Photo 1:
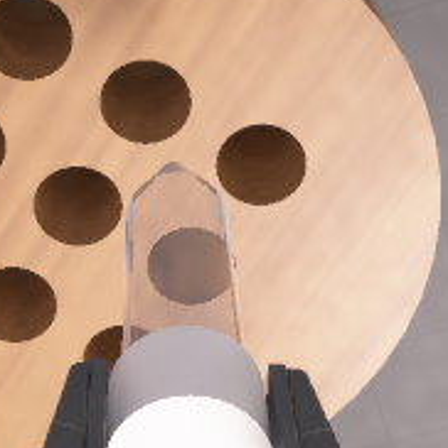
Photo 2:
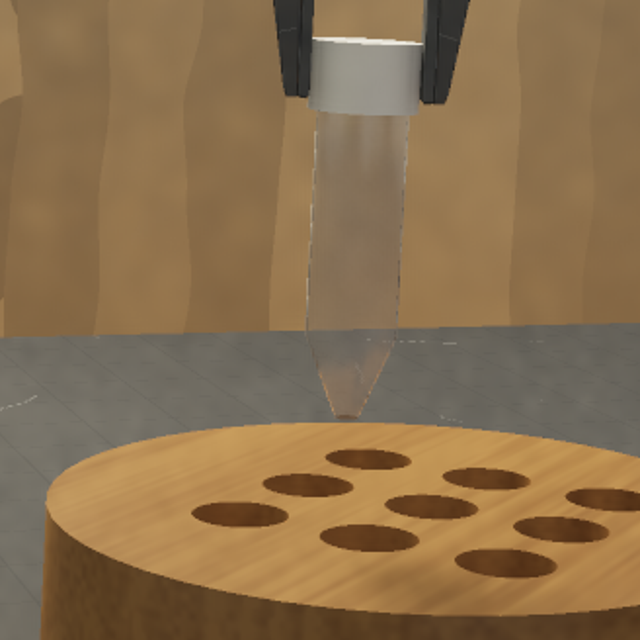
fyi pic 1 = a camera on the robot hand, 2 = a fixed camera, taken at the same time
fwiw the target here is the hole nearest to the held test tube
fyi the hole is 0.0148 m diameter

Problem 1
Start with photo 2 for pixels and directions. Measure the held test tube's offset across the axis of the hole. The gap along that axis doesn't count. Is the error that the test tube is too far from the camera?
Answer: Yes
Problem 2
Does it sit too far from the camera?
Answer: Yes.
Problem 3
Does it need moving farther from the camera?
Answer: No.
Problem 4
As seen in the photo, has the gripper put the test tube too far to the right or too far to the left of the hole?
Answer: It has put it too far to the left.
